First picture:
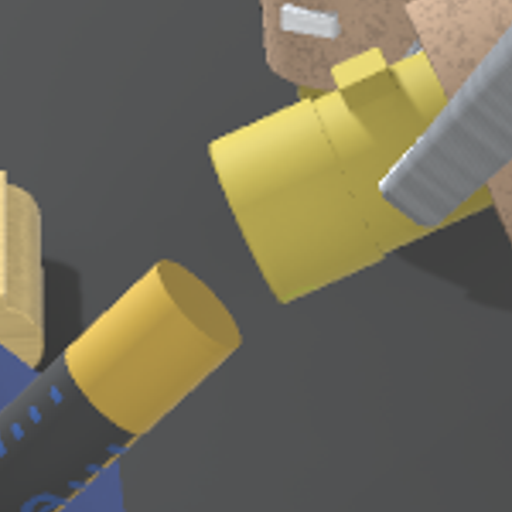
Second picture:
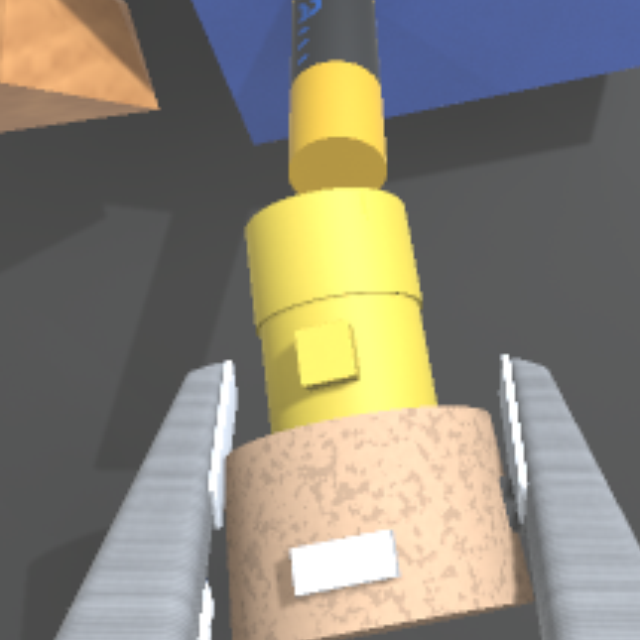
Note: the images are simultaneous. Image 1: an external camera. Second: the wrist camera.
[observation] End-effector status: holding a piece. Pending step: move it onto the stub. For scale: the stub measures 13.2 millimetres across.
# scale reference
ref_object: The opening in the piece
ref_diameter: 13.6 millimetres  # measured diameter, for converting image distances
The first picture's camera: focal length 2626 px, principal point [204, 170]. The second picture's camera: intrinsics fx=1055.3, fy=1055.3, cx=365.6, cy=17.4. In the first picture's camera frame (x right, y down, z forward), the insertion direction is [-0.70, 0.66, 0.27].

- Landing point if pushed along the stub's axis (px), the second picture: [324, 154]

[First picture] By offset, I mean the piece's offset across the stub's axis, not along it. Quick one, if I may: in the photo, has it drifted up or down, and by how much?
Up, 3.0 mm

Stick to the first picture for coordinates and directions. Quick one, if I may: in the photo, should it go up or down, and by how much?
Down, 3.0 mm
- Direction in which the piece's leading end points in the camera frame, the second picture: [-0.16, -0.84, 0.51]
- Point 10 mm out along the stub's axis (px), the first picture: [261, 245]
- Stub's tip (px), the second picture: [337, 172]
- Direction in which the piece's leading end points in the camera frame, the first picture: [-0.91, 0.41, 0.08]
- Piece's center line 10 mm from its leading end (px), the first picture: [327, 186]

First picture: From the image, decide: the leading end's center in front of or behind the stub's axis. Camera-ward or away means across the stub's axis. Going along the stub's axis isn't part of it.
In front

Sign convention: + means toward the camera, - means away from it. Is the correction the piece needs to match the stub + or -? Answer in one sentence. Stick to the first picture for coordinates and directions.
The correction is -.
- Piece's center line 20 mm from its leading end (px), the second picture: [349, 385]
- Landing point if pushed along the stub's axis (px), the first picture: [176, 288]
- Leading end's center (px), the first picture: [245, 224]
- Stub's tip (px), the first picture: [199, 303]
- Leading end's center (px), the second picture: [325, 219]

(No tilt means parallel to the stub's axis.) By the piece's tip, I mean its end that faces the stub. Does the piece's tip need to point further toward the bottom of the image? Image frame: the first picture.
Yes

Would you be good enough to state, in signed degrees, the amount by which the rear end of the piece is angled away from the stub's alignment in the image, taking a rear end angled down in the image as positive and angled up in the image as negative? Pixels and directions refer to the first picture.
+19°

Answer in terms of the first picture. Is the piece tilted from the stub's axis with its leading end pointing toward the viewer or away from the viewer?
Toward

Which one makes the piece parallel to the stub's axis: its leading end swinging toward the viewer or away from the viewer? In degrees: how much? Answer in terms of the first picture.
Away, 12°
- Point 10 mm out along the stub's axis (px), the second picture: [339, 230]
